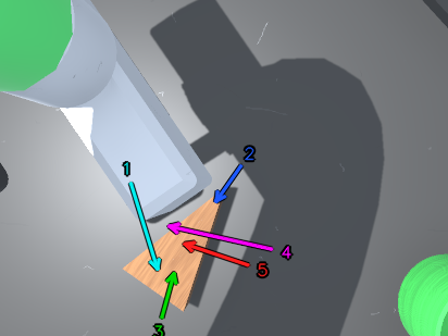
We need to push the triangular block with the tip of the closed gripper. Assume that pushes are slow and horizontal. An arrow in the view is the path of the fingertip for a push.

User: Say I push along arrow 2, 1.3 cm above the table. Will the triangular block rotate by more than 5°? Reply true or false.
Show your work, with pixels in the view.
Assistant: The push goes from (240, 166) to (216, 201).
In the view, it goes mostly down.
The center of mass is at (179, 253).
The push's line passes through the center of mass.
Pushing down, through the center of mass, slides it with almost no turn.
Answer: false
